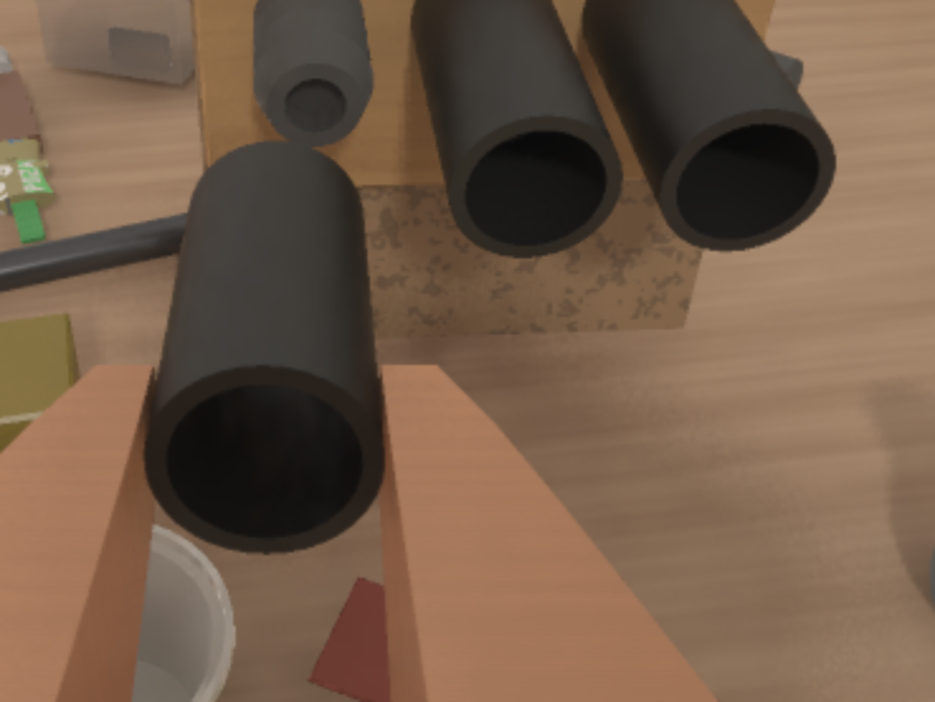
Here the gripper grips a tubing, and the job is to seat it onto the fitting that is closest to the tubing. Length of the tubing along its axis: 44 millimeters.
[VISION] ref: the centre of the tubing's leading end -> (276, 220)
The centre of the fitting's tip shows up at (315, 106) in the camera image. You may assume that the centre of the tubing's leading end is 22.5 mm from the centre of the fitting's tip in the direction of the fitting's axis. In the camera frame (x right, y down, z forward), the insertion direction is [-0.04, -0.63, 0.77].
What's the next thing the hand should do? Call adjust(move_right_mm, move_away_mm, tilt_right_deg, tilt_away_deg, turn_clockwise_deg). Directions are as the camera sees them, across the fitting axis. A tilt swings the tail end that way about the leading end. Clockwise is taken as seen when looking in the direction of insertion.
adjust(5.5, -1.3, 2, 9, 0)

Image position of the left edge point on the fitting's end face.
(266, 108)

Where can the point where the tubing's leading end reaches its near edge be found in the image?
(271, 139)

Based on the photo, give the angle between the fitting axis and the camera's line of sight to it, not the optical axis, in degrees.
31

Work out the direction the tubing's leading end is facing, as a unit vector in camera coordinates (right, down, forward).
[0.00, -0.51, 0.86]

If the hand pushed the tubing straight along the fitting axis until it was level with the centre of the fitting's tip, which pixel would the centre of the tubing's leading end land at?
(273, 116)
